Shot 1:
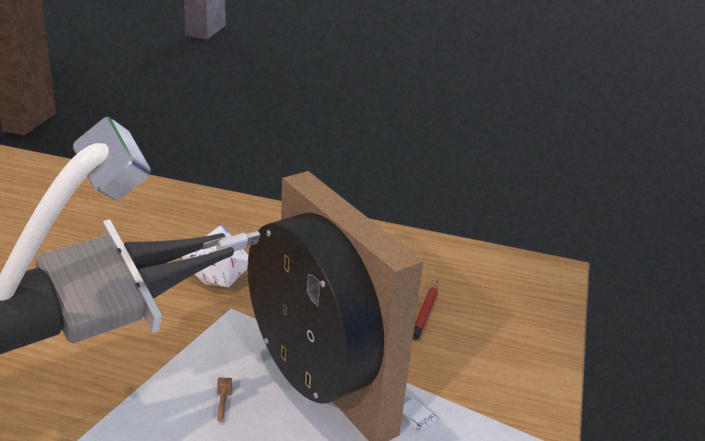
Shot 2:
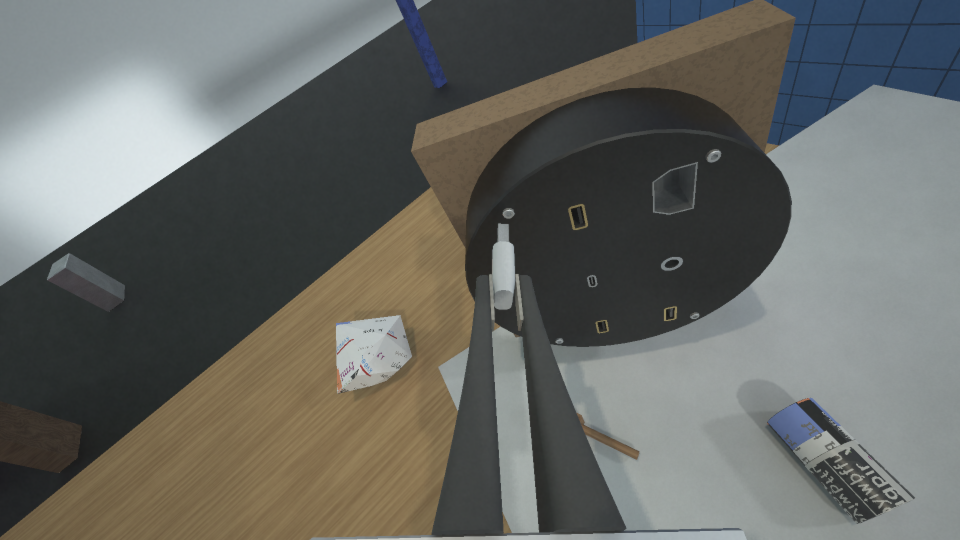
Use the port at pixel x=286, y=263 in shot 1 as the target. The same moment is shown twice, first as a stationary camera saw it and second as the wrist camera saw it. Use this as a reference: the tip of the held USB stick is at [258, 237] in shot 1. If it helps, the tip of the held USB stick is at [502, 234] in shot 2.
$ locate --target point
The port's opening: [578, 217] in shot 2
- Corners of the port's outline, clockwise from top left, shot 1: [285, 255], [288, 258], [288, 271], [284, 268]
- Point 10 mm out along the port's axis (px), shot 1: [276, 267]
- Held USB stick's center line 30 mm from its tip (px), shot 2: [503, 288]
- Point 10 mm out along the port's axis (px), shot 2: [582, 233]
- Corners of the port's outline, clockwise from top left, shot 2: [570, 208], [581, 205], [585, 225], [575, 228]
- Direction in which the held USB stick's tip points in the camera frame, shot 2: [0.03, -0.74, 0.67]
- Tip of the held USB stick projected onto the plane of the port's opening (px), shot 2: [501, 221]
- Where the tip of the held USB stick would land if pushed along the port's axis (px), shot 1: [266, 234]

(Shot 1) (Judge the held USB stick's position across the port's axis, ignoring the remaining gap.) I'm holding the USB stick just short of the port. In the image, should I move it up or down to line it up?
down

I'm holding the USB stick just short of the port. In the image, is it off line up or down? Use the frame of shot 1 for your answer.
up

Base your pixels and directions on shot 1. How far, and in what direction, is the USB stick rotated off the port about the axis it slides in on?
21 degrees clockwise

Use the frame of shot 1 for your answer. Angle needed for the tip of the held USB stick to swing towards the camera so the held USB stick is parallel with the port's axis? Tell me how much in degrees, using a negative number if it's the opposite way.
-1

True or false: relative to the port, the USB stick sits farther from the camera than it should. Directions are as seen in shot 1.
True

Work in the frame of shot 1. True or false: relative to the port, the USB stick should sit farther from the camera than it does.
False

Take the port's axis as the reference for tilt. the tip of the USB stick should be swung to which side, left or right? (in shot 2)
left

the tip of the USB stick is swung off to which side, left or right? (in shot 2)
right
